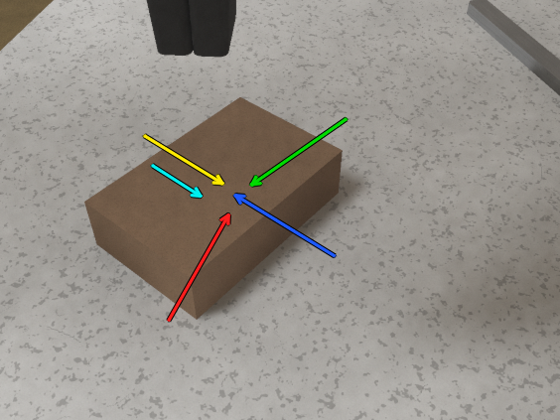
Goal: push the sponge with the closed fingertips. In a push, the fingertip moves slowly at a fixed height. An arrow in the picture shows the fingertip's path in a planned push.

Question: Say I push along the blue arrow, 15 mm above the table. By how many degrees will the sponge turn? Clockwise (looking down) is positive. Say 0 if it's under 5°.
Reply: -16
